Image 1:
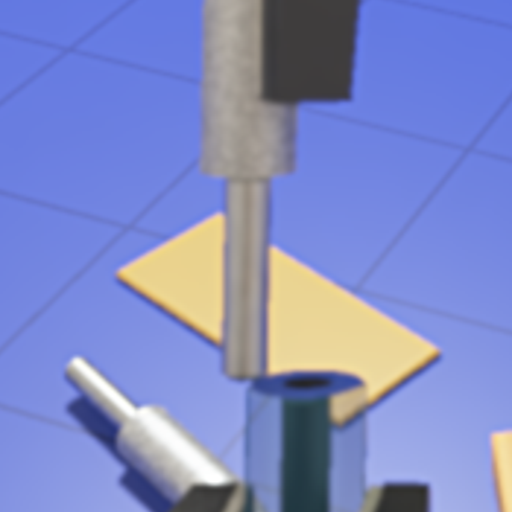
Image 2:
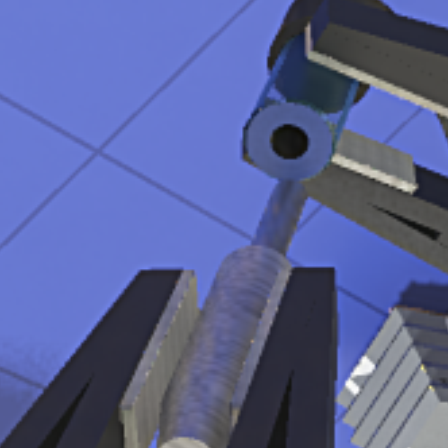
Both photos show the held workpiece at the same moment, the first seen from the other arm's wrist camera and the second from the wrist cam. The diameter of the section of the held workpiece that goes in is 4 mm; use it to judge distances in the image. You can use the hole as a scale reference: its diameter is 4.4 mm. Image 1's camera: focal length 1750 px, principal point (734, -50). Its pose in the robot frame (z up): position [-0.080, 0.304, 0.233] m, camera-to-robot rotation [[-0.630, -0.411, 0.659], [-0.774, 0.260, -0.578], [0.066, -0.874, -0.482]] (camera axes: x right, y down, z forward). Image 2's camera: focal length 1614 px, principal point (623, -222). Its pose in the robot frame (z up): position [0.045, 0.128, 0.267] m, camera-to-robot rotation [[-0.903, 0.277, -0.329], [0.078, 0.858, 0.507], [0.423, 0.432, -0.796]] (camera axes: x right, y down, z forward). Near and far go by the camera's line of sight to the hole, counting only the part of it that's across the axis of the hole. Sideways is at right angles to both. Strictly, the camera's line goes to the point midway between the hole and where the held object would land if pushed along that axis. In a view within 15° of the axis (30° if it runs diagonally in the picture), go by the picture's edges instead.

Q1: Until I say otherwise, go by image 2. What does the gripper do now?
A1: Shift the held workpiece 2.2 mm to the left and 5.2 mm nearer to the camera. Then push it straight in.
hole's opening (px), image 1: (307, 383)
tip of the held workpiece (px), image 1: (244, 377)
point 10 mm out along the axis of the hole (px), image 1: (309, 271)
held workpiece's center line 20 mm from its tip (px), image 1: (248, 148)
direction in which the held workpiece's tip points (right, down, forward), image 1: [-0.02, 1.00, 0.02]
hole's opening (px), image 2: (289, 141)
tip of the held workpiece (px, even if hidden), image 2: (290, 192)
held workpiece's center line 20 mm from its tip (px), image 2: (252, 291)
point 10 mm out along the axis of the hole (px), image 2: (271, 186)
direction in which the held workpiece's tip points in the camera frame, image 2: [0.00, -0.26, 0.97]
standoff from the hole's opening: 1.2 mm
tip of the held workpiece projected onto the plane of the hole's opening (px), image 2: (292, 186)
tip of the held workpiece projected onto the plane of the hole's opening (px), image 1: (244, 391)
